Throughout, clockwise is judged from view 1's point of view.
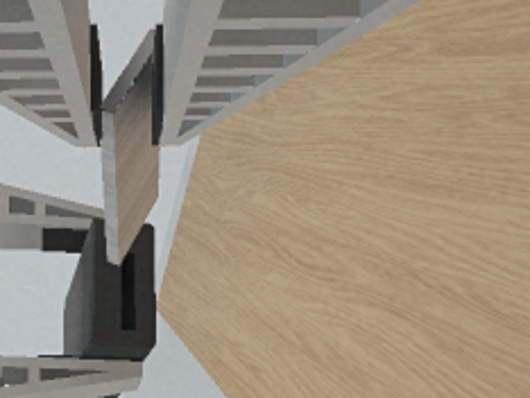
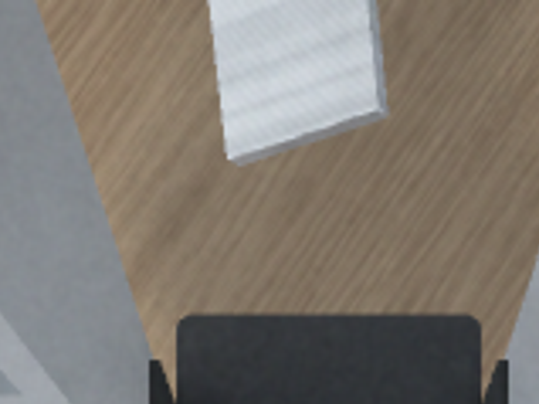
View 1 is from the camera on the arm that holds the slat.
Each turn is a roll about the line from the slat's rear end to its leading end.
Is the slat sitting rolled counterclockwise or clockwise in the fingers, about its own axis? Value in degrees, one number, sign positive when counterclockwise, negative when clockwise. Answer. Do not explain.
-27
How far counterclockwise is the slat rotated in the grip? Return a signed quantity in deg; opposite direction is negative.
-27
